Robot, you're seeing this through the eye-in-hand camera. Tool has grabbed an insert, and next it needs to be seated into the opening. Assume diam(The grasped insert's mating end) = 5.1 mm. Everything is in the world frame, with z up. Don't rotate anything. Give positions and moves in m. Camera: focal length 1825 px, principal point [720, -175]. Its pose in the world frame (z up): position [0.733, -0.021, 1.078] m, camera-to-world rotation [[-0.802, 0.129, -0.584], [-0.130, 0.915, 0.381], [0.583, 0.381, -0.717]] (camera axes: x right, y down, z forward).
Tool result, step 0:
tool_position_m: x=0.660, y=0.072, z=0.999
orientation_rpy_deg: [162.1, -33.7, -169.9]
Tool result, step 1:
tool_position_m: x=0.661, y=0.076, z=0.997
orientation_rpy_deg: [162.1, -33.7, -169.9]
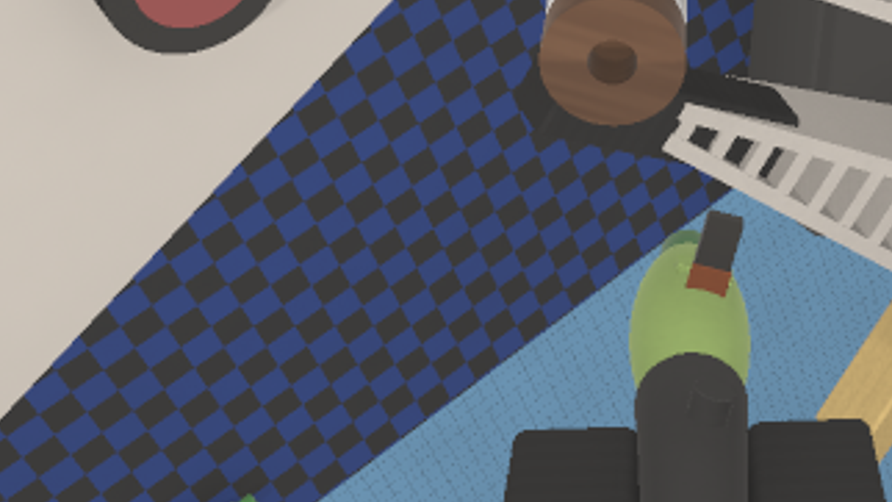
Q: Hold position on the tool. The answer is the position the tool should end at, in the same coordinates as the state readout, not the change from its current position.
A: x=0.661, y=0.076, z=0.997
